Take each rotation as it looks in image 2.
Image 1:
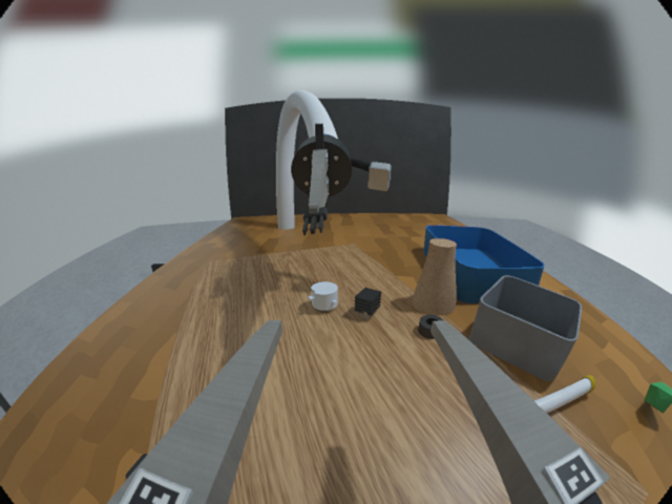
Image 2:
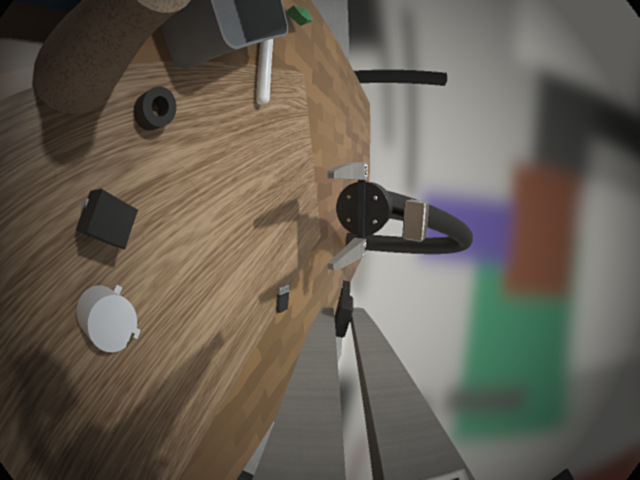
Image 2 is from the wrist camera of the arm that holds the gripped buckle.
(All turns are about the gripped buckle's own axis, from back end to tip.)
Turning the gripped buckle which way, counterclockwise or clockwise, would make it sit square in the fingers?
Counterclockwise
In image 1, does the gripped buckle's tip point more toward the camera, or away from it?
Toward
